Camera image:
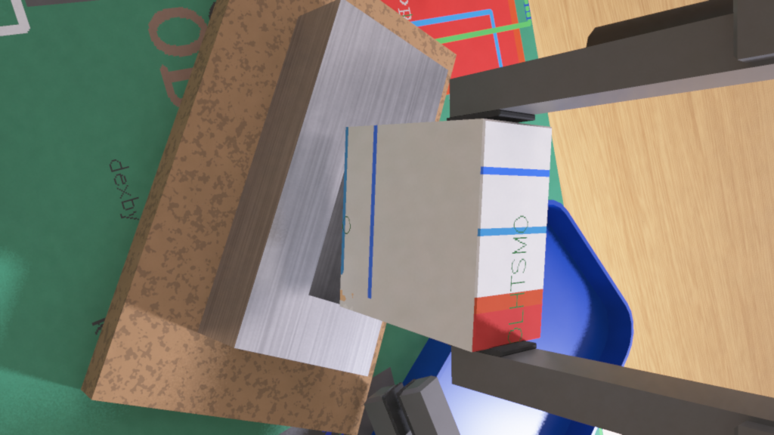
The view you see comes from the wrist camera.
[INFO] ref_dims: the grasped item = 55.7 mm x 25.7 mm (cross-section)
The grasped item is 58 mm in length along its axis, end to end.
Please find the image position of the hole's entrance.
[363, 225]

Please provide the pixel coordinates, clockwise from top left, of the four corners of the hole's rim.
[355, 133], [412, 163], [372, 313], [308, 295]

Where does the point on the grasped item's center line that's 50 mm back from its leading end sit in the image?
[490, 232]

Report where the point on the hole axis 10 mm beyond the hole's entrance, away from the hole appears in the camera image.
[381, 225]

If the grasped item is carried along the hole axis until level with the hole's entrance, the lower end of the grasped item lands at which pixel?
[339, 215]

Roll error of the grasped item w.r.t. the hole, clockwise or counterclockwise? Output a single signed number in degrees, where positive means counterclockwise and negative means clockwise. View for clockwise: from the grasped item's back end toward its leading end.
19

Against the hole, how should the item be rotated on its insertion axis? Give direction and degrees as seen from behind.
Clockwise 19°

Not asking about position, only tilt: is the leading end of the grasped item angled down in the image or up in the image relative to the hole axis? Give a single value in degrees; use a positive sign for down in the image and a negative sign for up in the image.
-3

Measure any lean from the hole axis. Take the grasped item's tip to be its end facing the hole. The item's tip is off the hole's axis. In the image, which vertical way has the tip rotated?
Up

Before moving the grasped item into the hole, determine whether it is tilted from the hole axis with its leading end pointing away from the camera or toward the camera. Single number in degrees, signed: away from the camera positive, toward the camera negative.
1

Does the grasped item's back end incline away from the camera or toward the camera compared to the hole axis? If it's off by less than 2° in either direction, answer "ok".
ok

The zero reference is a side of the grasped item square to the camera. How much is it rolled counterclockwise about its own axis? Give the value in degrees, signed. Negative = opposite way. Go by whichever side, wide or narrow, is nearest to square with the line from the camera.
7

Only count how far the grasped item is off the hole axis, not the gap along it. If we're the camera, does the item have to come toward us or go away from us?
away from us

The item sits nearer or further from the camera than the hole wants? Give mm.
Nearer, 10.7 mm.

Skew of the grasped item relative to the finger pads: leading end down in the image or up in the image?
up
